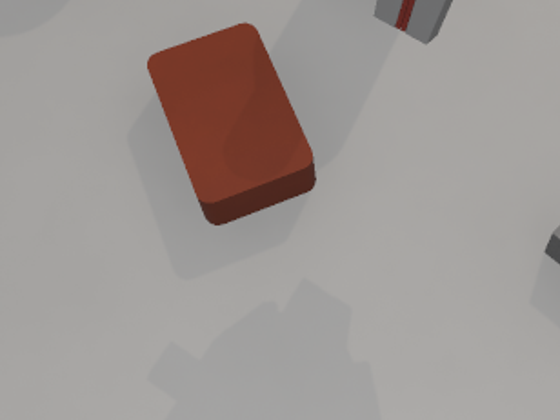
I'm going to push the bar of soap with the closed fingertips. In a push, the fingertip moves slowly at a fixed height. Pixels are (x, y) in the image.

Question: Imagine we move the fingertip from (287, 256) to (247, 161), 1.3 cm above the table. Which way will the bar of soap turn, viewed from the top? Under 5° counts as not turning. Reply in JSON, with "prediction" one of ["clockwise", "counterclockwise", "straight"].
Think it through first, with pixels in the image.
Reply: In the image, it goes mostly up.
The center of mass is at (231, 122).
The push's line passes through the center of mass.
Pushing up, through the center of mass, slides it with almost no turn.
Answer: {"prediction": "straight"}
